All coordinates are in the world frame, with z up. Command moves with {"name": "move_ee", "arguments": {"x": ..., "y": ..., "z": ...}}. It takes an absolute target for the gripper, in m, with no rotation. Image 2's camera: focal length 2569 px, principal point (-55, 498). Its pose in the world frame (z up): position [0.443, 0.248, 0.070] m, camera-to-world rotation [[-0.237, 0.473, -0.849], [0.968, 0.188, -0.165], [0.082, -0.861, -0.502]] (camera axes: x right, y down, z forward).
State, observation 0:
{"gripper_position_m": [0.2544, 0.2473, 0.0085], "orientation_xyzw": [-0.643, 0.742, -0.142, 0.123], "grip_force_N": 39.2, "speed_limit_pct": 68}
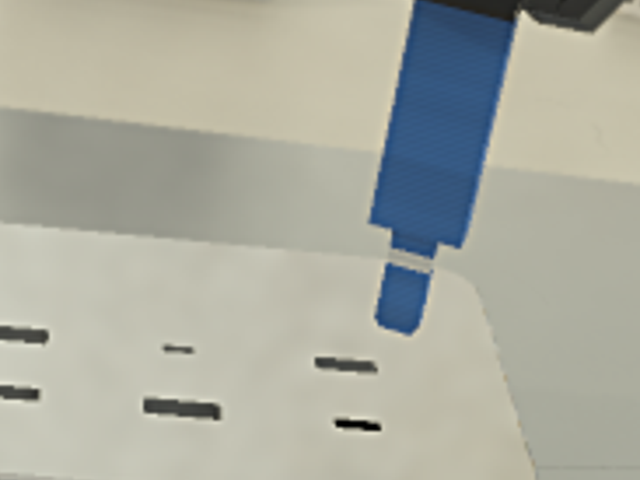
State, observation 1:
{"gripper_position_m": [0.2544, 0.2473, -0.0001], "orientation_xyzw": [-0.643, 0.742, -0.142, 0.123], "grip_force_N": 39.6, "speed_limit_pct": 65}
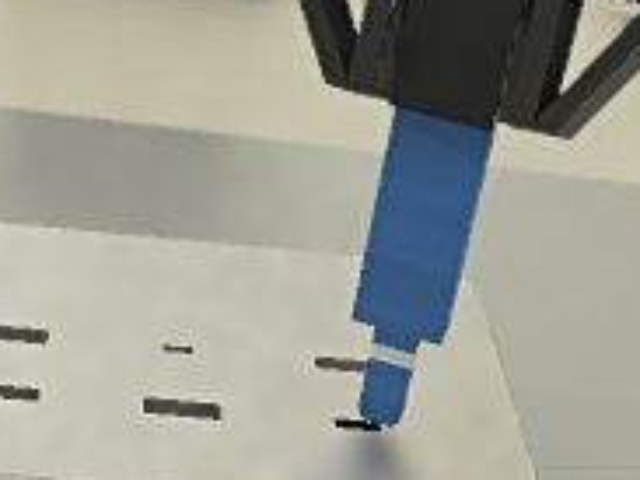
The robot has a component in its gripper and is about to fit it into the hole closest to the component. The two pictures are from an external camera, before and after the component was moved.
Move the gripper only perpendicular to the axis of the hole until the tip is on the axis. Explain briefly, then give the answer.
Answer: Now at [0.2544, 0.2473, -0.0001]
Move by [0.0004, -0.0016, 0.0000]
x: 0.2544 + 0.0004 = 0.2548
y: 0.2473 - 0.0016 = 0.2457
z: -0.0001 + 0.0000 = -0.0001
Answer: {"name": "move_ee", "arguments": {"x": 0.2548, "y": 0.2457, "z": -0.0001}}
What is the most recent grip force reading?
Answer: 39.6 N
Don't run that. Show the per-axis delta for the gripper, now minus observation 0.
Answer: [0.0000, 0.0000, -0.0086]
